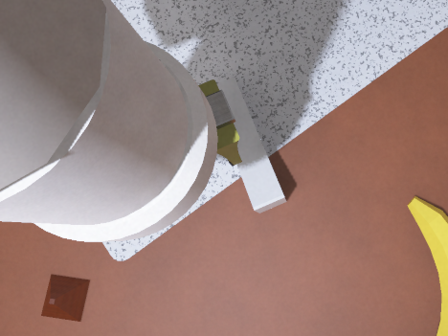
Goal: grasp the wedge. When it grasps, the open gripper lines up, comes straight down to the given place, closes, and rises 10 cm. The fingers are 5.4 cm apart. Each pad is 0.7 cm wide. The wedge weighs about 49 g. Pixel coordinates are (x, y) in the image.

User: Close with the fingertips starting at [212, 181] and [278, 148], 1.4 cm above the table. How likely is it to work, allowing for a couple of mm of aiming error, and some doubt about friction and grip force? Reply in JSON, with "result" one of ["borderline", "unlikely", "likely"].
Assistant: {"result": "likely"}
